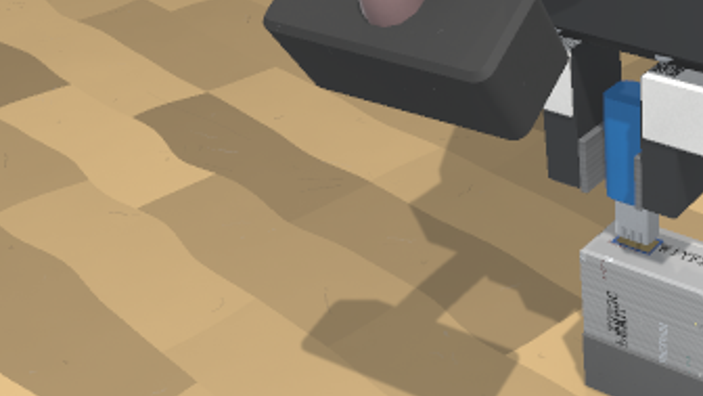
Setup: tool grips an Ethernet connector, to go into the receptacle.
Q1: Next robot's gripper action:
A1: It's lined up and straight, so guide it straight in.
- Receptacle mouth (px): (637, 241)
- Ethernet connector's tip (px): (637, 235)
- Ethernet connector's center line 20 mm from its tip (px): (636, 179)
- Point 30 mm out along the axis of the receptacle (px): (636, 156)
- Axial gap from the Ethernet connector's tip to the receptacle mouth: 2 mm
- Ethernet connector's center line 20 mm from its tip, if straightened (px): (636, 179)
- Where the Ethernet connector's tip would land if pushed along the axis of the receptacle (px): (637, 241)
